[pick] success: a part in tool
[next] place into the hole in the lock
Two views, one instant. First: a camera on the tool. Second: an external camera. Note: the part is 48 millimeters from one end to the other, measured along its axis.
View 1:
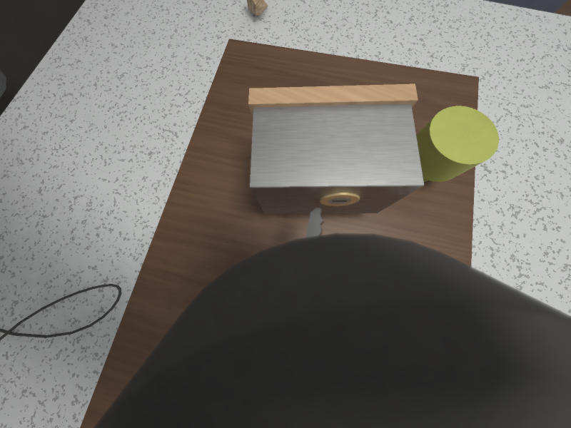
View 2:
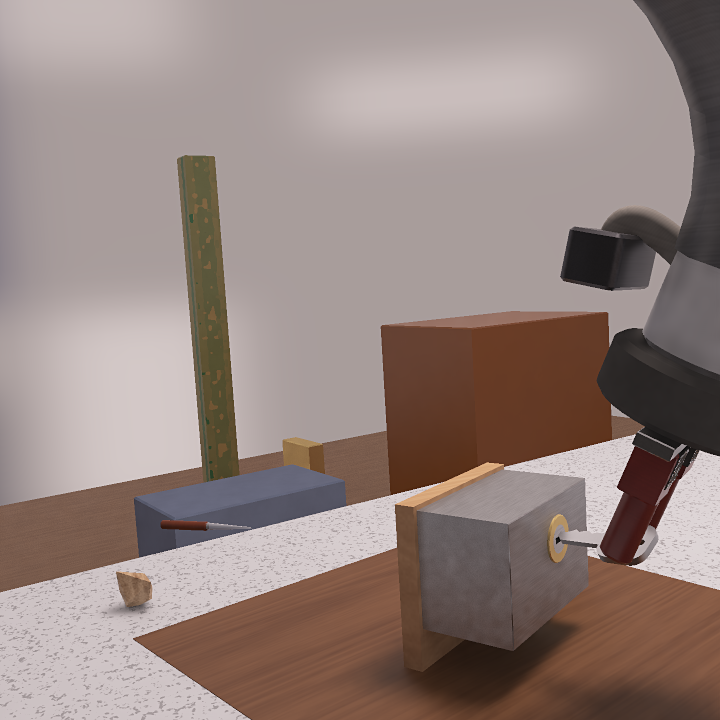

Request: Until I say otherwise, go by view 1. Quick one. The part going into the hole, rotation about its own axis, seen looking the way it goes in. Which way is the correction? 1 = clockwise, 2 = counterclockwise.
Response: 1

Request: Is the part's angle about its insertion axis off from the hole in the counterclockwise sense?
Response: Yes.

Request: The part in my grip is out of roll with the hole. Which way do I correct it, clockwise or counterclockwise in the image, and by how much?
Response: Clockwise, by 24.4°.

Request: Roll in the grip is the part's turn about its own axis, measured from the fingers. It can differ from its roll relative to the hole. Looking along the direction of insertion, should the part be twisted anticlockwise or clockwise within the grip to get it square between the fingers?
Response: clockwise

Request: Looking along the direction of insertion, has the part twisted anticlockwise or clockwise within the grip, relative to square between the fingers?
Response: anticlockwise

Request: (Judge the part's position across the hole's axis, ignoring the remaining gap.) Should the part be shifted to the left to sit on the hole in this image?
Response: No

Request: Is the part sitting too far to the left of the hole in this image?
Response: Yes

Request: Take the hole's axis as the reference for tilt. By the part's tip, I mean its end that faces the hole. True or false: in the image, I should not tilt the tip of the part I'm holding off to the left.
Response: False

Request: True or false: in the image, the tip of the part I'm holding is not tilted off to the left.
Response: True

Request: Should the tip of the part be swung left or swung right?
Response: It should be swung left.

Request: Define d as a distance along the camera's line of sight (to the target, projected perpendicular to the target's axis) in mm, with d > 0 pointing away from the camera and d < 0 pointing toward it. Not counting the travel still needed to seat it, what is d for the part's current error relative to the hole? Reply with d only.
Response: -9.2

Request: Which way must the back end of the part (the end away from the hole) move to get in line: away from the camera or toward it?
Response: Away from the camera

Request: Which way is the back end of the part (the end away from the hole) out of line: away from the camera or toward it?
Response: Toward it

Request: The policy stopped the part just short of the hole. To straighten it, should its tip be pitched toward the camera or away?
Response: Its tip should be pitched toward the camera.
